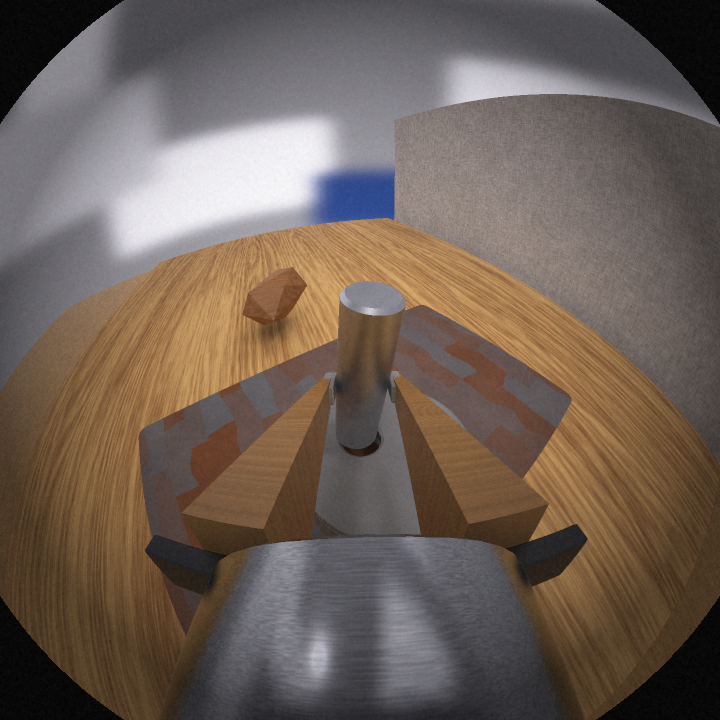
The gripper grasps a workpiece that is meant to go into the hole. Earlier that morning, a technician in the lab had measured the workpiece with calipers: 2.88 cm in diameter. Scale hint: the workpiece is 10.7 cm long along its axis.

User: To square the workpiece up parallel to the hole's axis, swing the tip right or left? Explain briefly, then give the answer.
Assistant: Tip at [355, 432]
50 mm back along its center line: [362, 384]
If it were straight, that would be at [352, 382]
The difference has a component of 9.3 px right
At about 1.78 px/mm, that's 9.3 / 1.78 = 5.2 mm
Its back end leans asin(5.2 / 50) = 6° that way, so its tip points left
=> Right
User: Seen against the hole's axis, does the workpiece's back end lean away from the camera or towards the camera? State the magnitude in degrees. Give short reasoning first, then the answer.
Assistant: If it were straight, the workpiece would be seen about 35° from end-on
It's seen about 33° from end-on
Its back end leans 35 - 33 = 2° towards the camera, so its tip points away from the camera
=> Towards, 2°
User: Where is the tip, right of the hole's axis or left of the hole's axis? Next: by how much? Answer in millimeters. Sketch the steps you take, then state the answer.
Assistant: Tip at [355, 432], hole at [361, 437]
Gap along the axis ≈ 10.0 mm
Pushed straight in, it lands at [356, 440]
Its miss has a component of 4.8 px left
Scale that way ≈ 1.37 px/mm
Offset = 4.8 / 1.37 = 3.5 mm
=> Left, 3.5 mm
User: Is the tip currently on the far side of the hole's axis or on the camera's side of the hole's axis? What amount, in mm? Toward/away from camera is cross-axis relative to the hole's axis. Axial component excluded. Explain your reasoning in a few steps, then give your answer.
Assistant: Tip at [355, 432], hole at [361, 437]
Gap along the axis ≈ 10.0 mm
Pushed straight in, it lands at [356, 440]
Its miss has a component of 2.4 px towards the camera
Scale that way ≈ 1.13 px/mm
Offset = 2.4 / 1.13 = 2.1 mm
=> Camera's side, 2.1 mm
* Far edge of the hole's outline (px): [360, 421]
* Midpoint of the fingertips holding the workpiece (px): [362, 379]
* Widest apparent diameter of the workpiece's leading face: 35 px
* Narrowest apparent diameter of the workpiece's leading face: 29 px
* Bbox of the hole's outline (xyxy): [341, 421, 381, 454]
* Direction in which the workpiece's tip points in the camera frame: [-0.08, 0.74, 0.67]
